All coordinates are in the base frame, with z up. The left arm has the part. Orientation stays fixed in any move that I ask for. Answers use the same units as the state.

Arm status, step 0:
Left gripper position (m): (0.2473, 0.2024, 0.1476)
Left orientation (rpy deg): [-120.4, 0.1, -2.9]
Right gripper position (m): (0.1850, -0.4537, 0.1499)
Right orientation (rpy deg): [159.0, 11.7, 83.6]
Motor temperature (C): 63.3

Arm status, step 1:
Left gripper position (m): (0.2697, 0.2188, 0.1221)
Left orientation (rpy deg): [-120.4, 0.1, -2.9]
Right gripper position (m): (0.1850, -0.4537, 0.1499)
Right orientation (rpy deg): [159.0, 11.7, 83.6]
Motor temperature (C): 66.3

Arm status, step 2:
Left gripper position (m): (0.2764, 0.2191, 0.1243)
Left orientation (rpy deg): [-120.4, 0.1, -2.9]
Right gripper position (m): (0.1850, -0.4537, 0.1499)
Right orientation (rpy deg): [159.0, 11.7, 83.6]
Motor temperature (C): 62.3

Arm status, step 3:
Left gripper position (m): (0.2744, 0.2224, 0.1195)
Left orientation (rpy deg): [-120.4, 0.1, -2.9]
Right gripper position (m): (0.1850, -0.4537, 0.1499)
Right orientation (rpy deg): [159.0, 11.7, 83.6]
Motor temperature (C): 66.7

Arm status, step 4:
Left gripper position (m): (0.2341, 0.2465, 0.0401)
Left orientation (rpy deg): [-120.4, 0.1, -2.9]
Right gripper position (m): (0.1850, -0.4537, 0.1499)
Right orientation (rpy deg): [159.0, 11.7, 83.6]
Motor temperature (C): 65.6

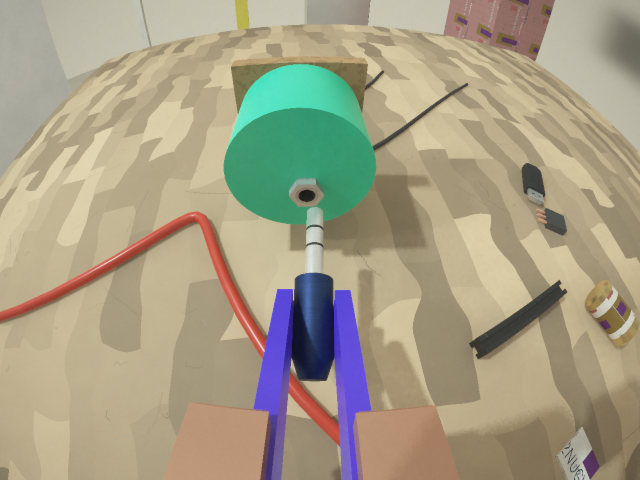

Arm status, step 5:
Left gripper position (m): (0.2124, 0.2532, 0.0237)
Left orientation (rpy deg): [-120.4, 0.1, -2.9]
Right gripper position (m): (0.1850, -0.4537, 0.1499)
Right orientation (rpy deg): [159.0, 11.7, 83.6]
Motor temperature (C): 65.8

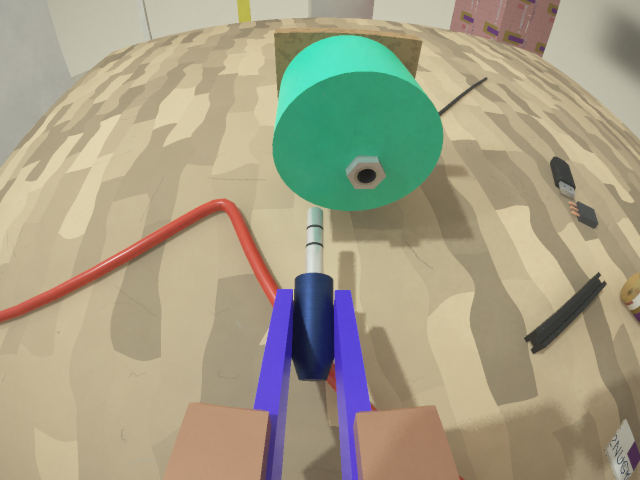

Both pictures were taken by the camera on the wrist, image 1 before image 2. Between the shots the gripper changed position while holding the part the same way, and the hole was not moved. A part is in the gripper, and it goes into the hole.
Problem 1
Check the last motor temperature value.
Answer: 65.8 C
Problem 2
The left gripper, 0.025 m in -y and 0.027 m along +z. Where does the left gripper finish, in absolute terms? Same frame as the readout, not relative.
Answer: (0.2124, 0.2282, 0.0507)
